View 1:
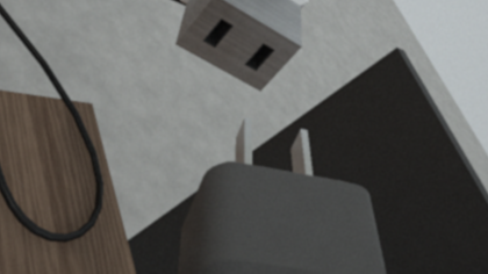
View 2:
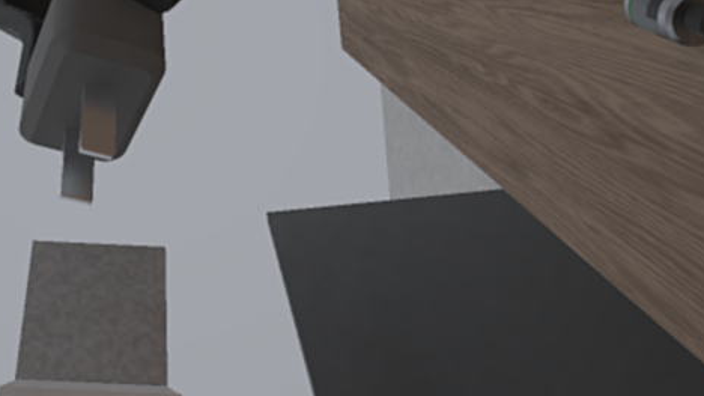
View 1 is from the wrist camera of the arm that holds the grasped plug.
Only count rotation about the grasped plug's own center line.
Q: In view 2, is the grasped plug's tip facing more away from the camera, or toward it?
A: toward
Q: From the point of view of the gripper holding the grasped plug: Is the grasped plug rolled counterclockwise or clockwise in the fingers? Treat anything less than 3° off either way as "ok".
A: clockwise
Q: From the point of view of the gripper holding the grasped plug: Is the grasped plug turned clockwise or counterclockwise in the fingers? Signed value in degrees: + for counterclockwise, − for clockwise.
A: -18
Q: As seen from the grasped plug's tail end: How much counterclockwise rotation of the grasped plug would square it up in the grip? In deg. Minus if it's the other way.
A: 18
